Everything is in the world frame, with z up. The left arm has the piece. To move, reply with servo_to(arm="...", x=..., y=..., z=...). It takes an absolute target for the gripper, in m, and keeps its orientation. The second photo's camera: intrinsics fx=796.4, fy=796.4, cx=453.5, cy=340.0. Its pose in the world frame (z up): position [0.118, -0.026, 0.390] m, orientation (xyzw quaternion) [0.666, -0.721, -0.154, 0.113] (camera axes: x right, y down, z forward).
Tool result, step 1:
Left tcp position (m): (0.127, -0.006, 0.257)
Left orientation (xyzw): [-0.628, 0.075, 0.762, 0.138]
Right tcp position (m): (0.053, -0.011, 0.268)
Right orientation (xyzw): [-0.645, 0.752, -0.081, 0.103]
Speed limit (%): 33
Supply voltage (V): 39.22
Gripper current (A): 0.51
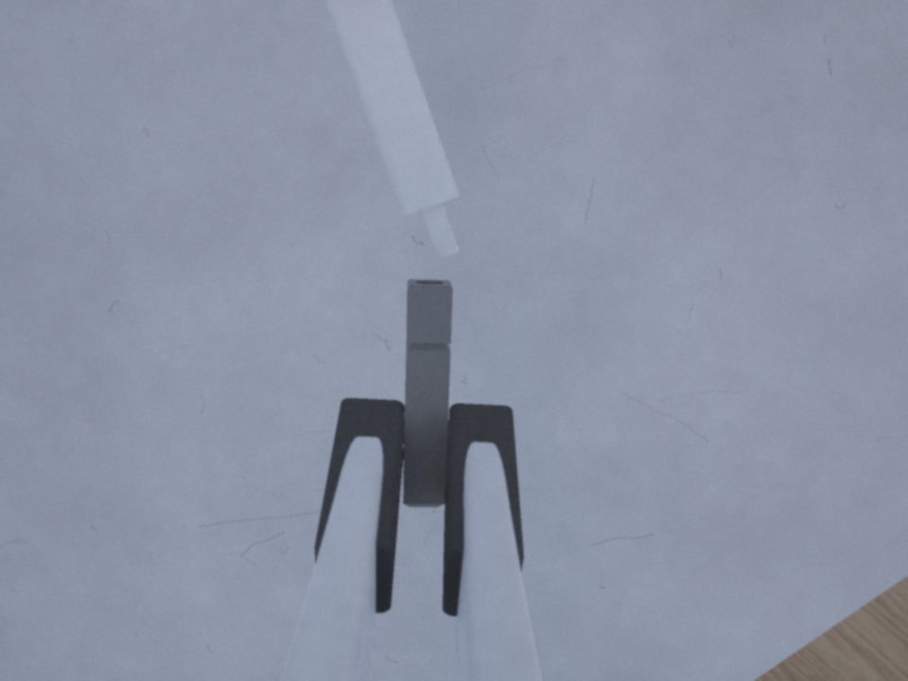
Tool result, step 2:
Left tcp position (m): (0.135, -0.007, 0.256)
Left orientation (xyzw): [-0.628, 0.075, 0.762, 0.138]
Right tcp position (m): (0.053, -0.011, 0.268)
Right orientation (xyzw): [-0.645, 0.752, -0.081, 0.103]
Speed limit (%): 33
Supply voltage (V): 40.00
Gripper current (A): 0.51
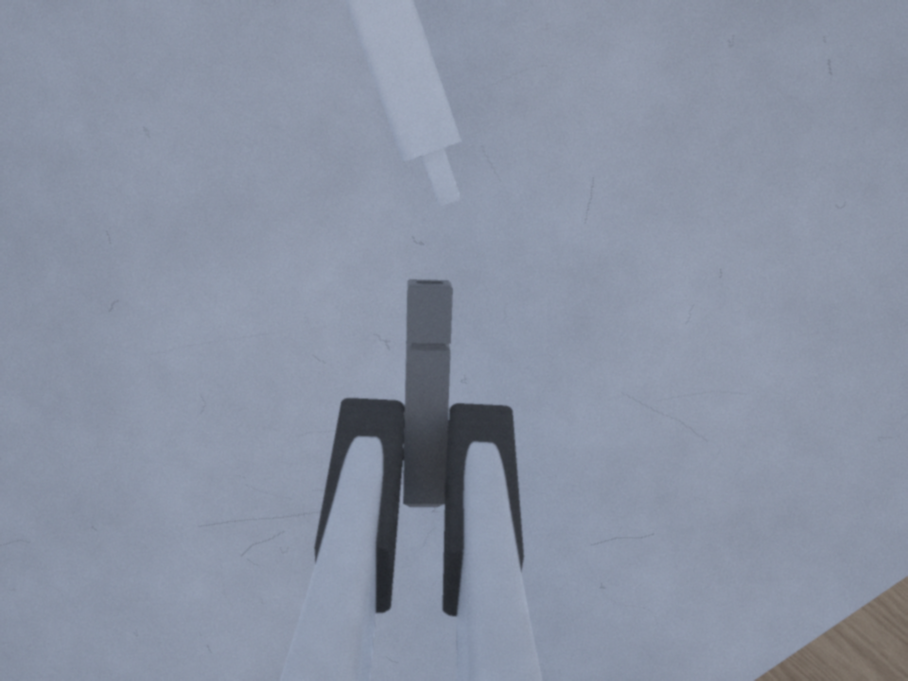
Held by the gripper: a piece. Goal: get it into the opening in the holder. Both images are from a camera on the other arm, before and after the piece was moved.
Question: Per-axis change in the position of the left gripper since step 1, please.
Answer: (0.008, -0.001, -0.001)
